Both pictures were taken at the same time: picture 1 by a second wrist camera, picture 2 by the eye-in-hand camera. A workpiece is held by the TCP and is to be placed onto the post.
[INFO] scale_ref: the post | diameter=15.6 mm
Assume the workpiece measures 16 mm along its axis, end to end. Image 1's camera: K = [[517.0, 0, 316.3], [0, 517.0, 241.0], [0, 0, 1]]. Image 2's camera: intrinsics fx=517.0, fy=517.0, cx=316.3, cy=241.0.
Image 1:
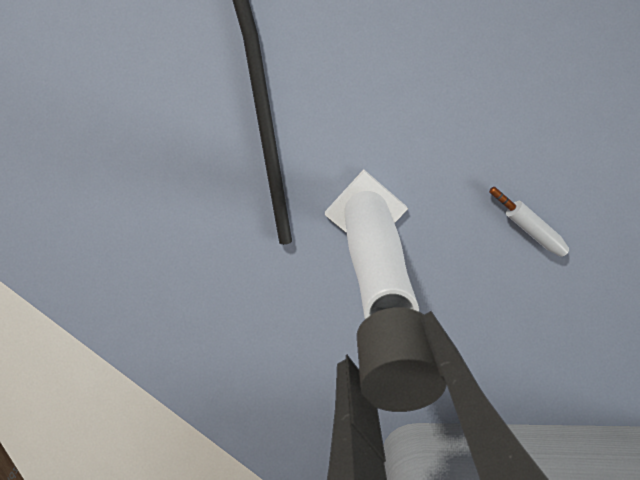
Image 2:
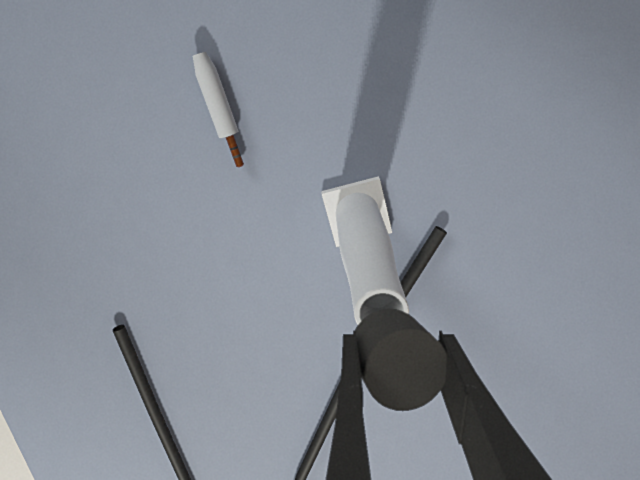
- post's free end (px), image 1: [391, 313]
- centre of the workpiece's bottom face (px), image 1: [394, 334]
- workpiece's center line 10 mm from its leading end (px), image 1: [399, 364]
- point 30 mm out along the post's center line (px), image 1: [408, 380]
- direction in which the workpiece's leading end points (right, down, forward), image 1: [0.00, -0.61, 0.79]
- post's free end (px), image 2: [381, 312]
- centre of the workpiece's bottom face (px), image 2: [387, 345]
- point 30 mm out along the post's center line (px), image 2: [397, 378]
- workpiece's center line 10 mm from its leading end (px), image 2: [398, 359]
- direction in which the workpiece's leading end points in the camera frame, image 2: [-0.15, -0.16, 0.98]
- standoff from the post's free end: 13.3 mm
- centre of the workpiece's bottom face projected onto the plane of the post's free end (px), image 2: [380, 318]
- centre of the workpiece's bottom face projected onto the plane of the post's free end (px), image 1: [388, 308]
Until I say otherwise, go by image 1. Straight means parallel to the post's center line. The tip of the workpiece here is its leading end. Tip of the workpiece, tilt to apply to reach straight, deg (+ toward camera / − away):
-14.5°
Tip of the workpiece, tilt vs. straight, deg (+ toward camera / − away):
14.5°
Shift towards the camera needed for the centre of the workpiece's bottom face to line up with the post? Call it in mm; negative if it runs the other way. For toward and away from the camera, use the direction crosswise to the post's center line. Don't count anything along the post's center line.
-1.9
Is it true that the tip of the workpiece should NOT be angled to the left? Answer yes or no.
no
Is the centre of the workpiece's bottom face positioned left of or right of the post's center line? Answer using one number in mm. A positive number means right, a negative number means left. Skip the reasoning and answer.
-0.5
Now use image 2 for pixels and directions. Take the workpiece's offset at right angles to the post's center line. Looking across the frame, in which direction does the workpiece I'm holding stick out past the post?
To the left.
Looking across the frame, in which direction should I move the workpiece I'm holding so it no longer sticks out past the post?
To the right.
